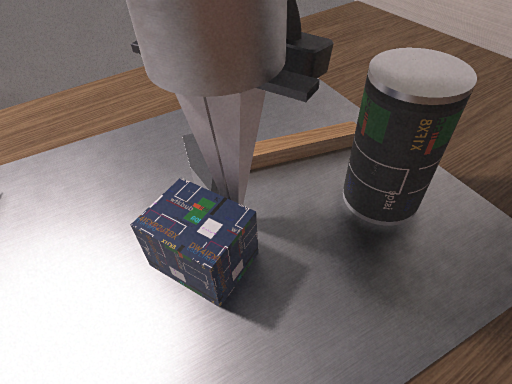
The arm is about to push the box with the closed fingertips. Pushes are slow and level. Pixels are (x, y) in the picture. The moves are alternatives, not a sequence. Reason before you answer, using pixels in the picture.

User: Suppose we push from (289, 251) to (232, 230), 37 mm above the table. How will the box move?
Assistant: Center of mass: (199, 240)
Looking along the push, its line passes 10 mm right of the center of mass.
Pushing on the right turns it counterclockwise.
Answer: It slides, and turns counterclockwise by about 5° (seen from above).

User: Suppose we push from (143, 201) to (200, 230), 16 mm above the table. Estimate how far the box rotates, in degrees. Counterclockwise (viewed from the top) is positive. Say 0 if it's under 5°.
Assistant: Center of mass: (199, 240)
Looking along the push, its line passes 13 mm left of the center of mass.
Pushing on the left turns it clockwise.
Answer: -11

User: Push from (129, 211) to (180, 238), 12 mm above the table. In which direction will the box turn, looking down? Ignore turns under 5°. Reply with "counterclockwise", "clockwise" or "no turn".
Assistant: Center of mass: (199, 240)
The line of the push goes through the center of mass.
That leaves almost no lever to turn it.
Answer: no turn

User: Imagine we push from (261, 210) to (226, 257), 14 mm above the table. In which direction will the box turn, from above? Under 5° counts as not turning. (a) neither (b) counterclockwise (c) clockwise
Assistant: Center of mass: (199, 240)
Looking along the push, its line passes 21 mm left of the center of mass.
Pushing on the left turns it clockwise.
Answer: c
